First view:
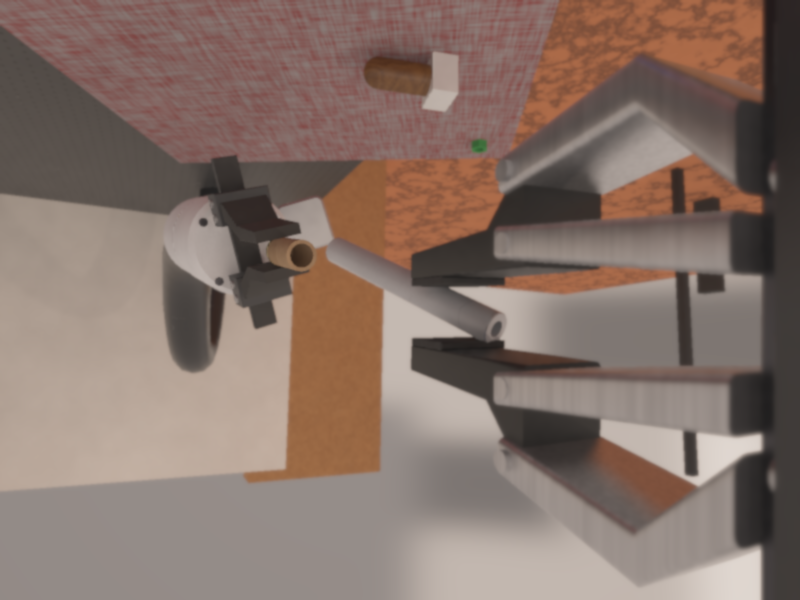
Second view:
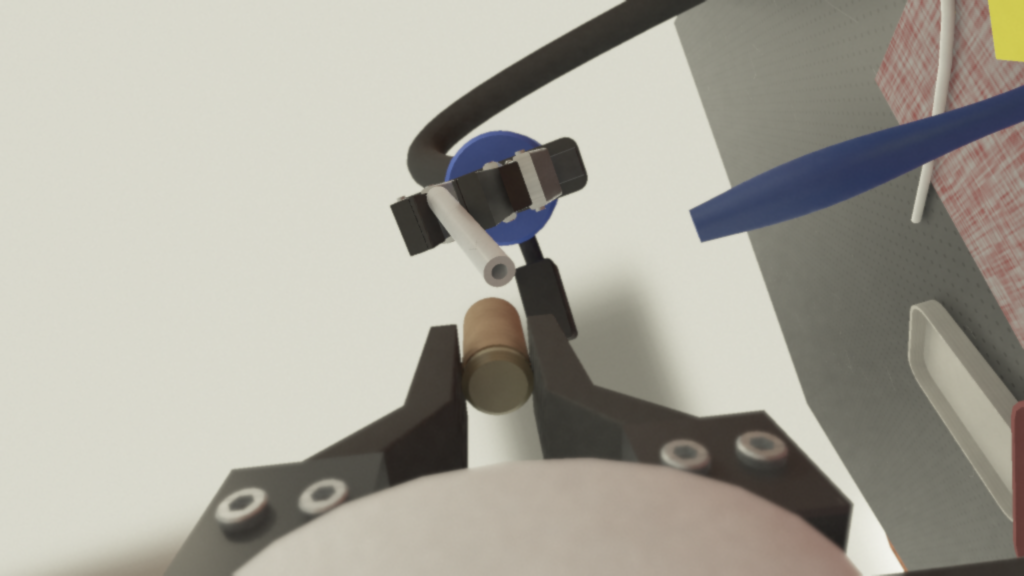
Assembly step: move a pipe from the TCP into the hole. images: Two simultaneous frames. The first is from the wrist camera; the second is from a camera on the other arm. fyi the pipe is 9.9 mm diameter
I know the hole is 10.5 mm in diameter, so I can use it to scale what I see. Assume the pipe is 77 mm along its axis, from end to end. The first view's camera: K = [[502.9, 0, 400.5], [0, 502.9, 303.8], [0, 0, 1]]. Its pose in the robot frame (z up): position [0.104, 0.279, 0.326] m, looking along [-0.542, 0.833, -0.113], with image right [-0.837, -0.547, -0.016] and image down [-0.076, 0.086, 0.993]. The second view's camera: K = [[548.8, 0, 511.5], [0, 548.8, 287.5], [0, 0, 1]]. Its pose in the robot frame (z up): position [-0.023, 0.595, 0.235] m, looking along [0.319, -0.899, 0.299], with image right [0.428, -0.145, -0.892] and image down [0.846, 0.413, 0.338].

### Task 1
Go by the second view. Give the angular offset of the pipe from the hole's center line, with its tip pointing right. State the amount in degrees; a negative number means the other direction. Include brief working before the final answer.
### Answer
Tip at x=499, y=271
50 mm back along its center line: x=455, y=218
If it were straight, that would be at x=492, y=232
The difference has a component of 35.1 px left
At about 2.71 px/mm, that's 35.1 / 2.71 = 13.0 mm
Its tail end leans asin(13.0 / 50) = 15° that way, so its tip points right
=> +15
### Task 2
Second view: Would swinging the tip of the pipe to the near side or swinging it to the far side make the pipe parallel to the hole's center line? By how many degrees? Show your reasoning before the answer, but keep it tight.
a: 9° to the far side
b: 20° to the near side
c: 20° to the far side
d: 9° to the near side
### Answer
Tip at x=499, y=271
50 mm back along its center line: x=455, y=218
If it were straight, that would be at x=492, y=232
The difference has a component of 20.2 px to the near side
At about 2.66 px/mm, that's 20.2 / 2.66 = 7.6 mm
Its tail end leans asin(7.6 / 50) = 9° that way, so its tip points to the far side
=> d
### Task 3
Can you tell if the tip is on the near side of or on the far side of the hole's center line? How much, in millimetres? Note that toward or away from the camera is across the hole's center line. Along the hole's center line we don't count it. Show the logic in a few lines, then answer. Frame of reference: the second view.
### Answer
Tip at x=499, y=271, hole at x=492, y=324
Gap along the axis ≈ 30.7 mm
Pushed straight in, it lands at x=506, y=309
Its miss has a component of 12.3 px to the near side
Scale that way ≈ 3.93 px/mm
Offset = 12.3 / 3.93 = 3.1 mm
=> 3.1 mm to the near side
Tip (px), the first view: x=336, y=250
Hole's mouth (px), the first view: x=301, y=255
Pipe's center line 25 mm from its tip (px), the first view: x=378, y=270
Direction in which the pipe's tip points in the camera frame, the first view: [-0.66, -0.36, 0.66]
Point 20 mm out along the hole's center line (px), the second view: x=489, y=296
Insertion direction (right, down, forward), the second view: [0.07, 0.32, -0.94]
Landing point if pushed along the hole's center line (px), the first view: x=307, y=245
